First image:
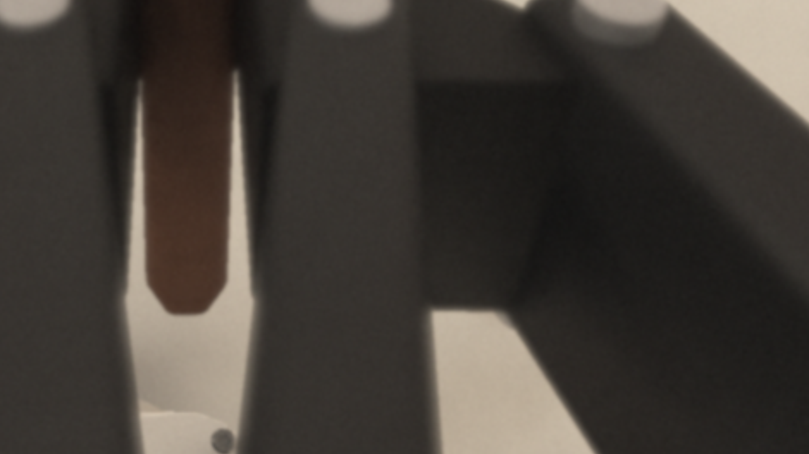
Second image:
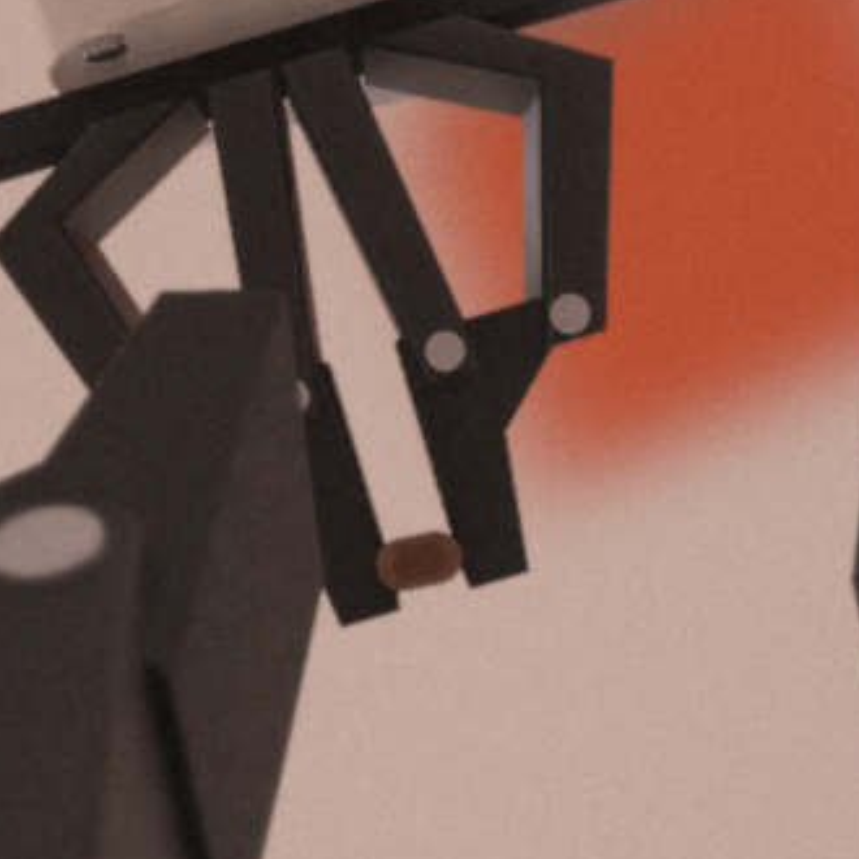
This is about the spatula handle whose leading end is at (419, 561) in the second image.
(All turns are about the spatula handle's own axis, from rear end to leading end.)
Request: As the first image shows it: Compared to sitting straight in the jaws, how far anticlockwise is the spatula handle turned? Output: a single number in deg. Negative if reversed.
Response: 5
